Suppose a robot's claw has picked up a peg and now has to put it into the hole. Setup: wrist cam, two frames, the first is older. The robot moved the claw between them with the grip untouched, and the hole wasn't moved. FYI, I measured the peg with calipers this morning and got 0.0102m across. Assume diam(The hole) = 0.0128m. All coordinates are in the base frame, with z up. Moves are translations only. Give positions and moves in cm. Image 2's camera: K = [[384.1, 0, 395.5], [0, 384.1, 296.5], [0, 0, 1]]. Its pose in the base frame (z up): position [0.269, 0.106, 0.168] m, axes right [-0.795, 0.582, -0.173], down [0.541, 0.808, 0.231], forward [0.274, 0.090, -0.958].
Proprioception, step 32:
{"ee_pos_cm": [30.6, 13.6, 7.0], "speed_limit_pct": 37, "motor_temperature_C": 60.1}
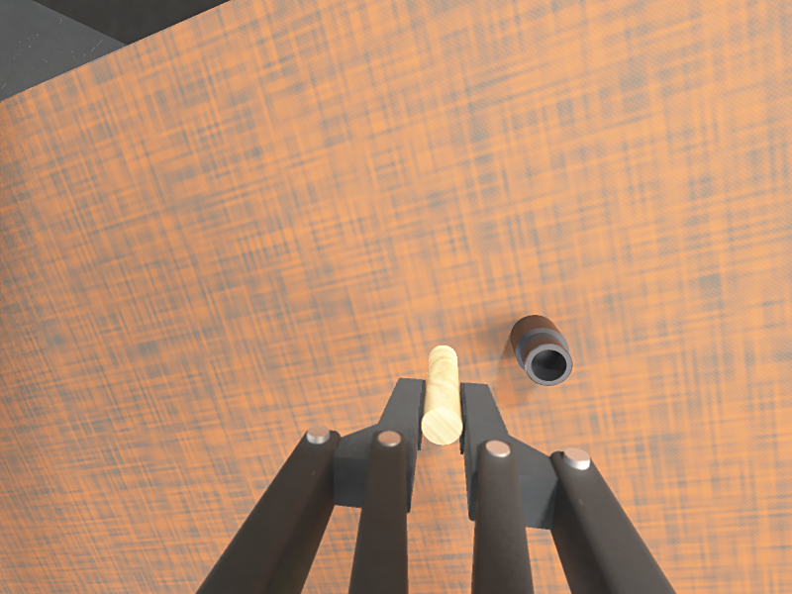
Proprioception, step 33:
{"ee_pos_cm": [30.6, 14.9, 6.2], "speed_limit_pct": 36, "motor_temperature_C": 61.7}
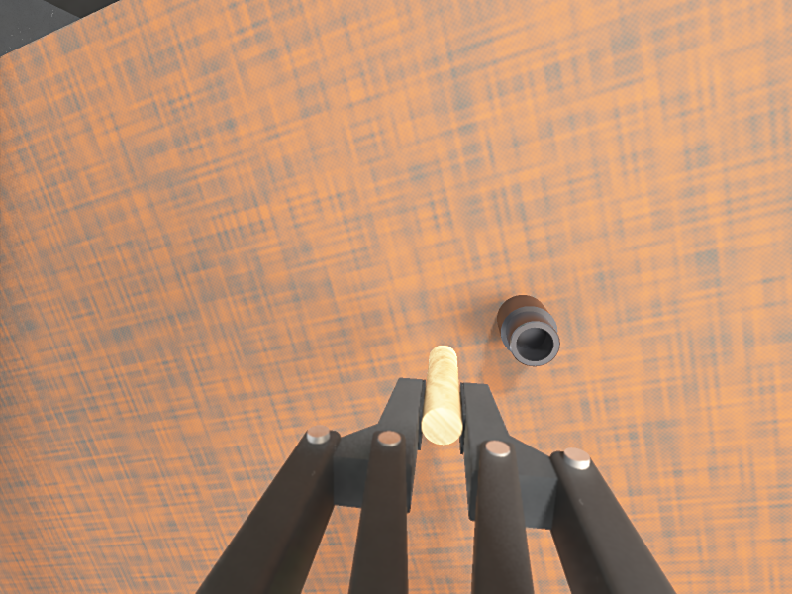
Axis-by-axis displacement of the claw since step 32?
[0.0, 1.3, -0.8]
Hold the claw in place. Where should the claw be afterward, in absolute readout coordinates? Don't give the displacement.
[30.6, 14.9, 6.2]
